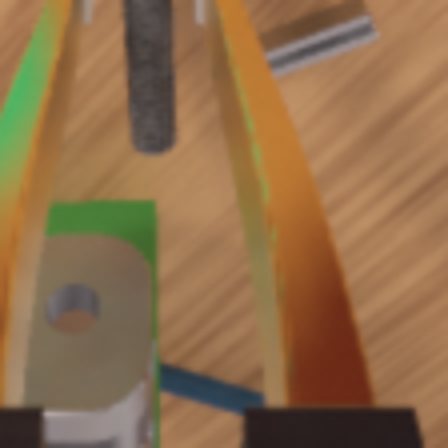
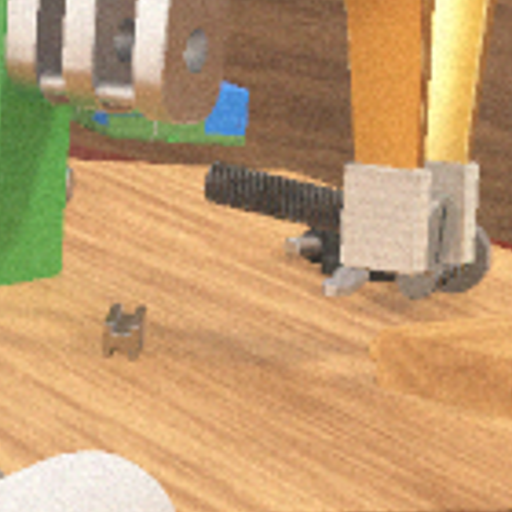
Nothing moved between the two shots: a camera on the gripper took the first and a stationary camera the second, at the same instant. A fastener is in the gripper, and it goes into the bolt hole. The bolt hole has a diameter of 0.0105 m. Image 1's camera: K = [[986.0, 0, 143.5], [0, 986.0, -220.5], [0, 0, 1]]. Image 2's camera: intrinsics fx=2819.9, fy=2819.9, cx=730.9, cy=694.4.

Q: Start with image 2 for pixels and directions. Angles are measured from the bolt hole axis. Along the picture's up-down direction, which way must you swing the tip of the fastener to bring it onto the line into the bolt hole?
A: Downward
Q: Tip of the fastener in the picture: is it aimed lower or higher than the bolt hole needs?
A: higher
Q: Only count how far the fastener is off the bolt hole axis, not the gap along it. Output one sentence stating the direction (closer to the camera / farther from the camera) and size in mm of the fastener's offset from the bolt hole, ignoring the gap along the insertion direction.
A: The fastener is 12.4 mm closer to the camera.
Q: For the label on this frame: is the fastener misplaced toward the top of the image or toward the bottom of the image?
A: Bottom
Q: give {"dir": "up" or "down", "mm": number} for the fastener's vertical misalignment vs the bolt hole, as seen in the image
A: {"dir": "down", "mm": 28.6}
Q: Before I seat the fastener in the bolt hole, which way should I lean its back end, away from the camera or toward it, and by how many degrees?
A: Toward the camera, by 1.8 degrees.
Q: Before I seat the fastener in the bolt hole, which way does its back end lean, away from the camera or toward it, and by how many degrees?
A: Away from the camera, by 1.8 degrees.
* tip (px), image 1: (153,140)
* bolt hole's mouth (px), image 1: (73,308)
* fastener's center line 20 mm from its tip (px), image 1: (150,61)
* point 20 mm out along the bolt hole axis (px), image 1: (67,234)
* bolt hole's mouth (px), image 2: (196,51)
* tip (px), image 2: (213,181)
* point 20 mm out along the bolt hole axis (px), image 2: (274,63)
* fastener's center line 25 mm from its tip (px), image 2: (312,205)
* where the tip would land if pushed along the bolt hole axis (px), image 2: (154,171)
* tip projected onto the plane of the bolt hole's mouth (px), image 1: (154,192)
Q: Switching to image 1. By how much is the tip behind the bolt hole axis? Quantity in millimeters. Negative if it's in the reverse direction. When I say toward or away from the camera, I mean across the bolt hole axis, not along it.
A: +26.0
